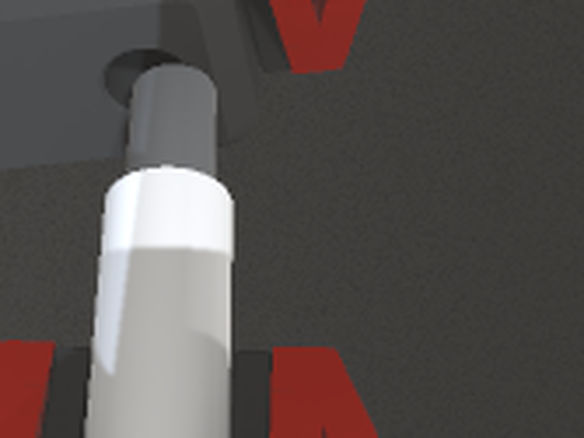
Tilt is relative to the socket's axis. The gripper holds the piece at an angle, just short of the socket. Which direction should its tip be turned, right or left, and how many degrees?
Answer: Right, 2 degrees

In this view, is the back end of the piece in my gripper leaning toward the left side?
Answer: No

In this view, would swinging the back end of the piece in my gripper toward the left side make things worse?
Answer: No

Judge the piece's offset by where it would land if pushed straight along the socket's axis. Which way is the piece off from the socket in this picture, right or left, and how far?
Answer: Right, 2.1 mm

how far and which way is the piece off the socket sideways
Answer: 2.1 mm right

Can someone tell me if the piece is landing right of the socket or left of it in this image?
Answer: It's landing right of it.

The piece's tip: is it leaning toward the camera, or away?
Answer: toward
